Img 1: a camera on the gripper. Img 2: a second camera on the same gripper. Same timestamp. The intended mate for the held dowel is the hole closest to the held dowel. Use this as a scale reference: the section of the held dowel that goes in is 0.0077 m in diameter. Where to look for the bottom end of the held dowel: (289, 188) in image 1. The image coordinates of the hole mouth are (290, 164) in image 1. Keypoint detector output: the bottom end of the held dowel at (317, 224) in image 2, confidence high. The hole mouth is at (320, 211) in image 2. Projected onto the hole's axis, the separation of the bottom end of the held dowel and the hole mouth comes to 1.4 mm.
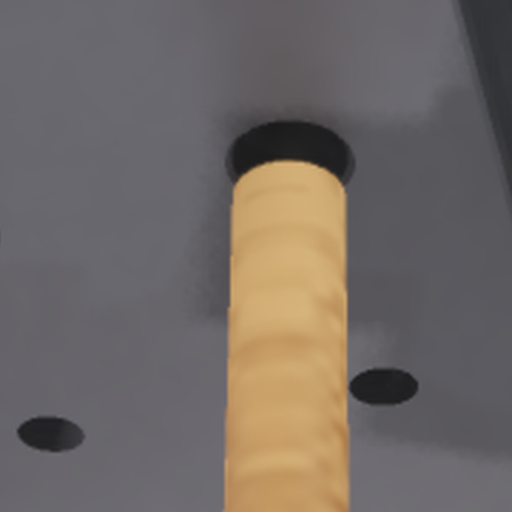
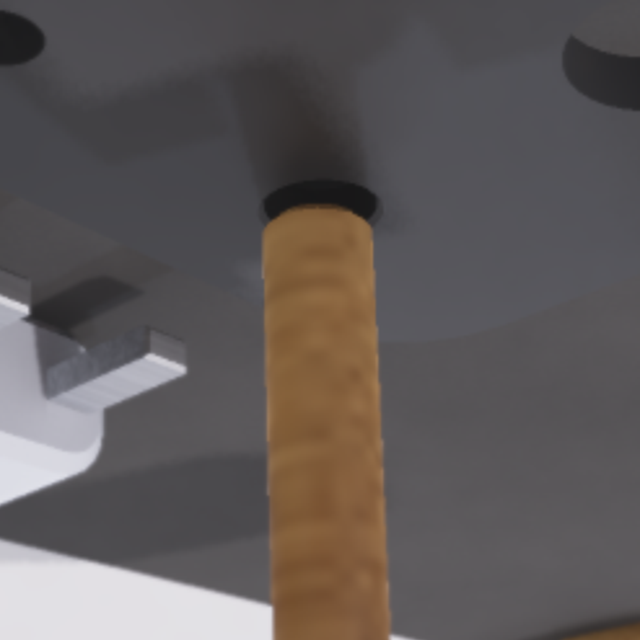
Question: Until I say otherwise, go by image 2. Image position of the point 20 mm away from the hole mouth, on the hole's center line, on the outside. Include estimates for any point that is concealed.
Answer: (330, 473)
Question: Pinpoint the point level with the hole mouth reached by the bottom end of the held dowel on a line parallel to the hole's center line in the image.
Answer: (316, 206)
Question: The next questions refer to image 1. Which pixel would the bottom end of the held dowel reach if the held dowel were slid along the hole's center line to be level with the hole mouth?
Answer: (289, 171)
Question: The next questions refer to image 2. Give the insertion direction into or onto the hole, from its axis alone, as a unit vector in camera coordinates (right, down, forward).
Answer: [-0.04, -0.95, 0.30]
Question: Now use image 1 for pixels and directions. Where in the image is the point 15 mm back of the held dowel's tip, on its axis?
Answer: (287, 369)
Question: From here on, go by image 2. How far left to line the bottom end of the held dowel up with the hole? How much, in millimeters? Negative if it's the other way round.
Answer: 0
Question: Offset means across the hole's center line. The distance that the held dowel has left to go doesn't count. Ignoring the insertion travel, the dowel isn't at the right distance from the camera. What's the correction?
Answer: Move it farther from the camera.
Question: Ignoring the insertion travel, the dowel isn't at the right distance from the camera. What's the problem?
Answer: It's too close to the camera.
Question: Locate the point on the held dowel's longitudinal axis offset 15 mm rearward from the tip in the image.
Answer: (323, 420)
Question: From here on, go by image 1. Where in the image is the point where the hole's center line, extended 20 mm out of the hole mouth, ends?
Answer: (288, 409)
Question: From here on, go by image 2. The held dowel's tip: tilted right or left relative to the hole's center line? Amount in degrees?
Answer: 0°
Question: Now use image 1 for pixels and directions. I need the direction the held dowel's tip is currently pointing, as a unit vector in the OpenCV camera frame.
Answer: [0.00, -0.86, 0.51]
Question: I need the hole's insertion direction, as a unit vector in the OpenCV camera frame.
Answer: [0.00, -0.86, 0.51]
